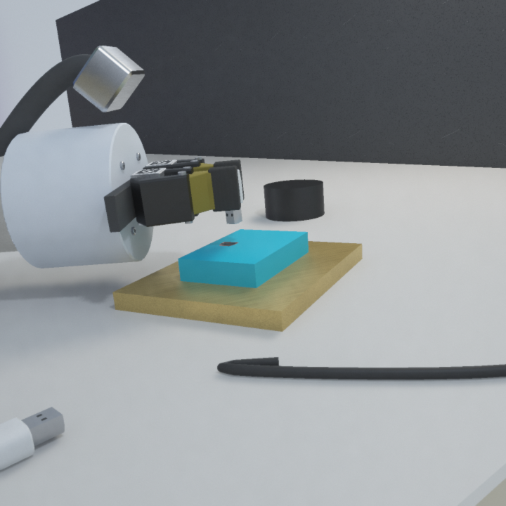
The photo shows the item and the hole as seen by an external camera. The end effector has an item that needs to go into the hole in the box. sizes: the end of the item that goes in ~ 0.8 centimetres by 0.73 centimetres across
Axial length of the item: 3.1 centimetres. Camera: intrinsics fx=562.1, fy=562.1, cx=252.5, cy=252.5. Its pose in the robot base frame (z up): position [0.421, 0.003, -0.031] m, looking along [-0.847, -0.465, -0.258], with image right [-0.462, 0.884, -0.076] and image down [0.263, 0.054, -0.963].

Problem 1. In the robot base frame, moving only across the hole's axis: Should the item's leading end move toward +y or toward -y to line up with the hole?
-y

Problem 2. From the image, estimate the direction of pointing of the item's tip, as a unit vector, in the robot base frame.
[-0.05, 0.00, -1.00]

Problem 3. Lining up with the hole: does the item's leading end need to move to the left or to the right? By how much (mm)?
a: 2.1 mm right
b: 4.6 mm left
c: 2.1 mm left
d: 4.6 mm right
b

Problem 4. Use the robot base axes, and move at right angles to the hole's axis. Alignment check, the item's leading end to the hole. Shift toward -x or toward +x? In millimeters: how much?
3.2 mm +x

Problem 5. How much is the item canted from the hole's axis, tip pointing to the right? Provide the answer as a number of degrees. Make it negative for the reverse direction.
+1

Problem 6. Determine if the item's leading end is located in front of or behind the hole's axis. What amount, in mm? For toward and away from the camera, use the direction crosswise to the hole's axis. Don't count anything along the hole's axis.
Unclear from this view: probably between 7.0 mm in front and 4.0 mm behind. I'd look again from closer, or from another side.

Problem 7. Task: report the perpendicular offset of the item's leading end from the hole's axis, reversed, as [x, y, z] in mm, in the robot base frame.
[3.2, -3.4, 0.0]

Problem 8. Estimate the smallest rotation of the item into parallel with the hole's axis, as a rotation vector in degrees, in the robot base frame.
[0, -3, 0]

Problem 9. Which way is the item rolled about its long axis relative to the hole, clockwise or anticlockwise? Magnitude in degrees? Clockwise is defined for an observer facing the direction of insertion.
Hard to tell from this view: probably between 10° clockwise and 26° anticlockwise. A closer look or another angle would help.
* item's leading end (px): (233,222)
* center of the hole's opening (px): (228,243)
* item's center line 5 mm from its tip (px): (232,214)
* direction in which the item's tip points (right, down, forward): [0.10, 0.95, 0.30]
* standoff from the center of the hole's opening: 12.8 mm
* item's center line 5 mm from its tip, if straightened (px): (233,214)
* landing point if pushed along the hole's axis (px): (235,242)
